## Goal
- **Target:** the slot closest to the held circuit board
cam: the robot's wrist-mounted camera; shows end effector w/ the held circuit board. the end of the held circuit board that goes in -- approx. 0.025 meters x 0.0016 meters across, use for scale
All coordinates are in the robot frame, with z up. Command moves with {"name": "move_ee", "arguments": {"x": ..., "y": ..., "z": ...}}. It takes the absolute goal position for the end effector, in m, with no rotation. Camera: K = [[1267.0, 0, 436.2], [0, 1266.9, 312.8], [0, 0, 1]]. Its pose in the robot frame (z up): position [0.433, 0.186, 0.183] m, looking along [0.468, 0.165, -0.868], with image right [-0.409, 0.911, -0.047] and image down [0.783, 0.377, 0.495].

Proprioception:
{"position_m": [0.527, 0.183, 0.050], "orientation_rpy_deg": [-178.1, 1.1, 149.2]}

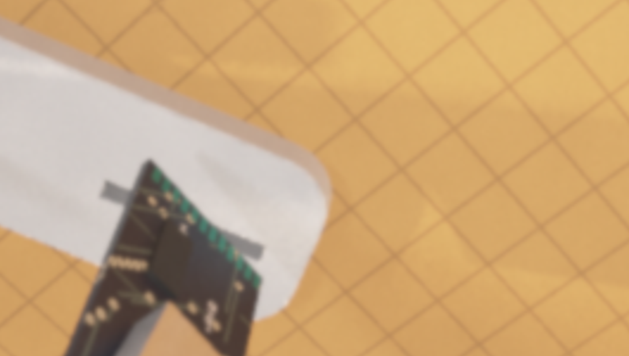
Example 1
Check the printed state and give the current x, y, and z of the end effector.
[0.527, 0.183, 0.050]

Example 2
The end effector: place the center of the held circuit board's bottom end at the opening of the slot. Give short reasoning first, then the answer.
Now at [0.527, 0.183, 0.050]
Move by [0.006, -0.003, -0.009]
x: 0.527 + 0.006 = 0.533
y: 0.183 - 0.003 = 0.180
z: 0.050 - 0.009 = 0.041
Answer: {"name": "move_ee", "arguments": {"x": 0.533, "y": 0.180, "z": 0.041}}
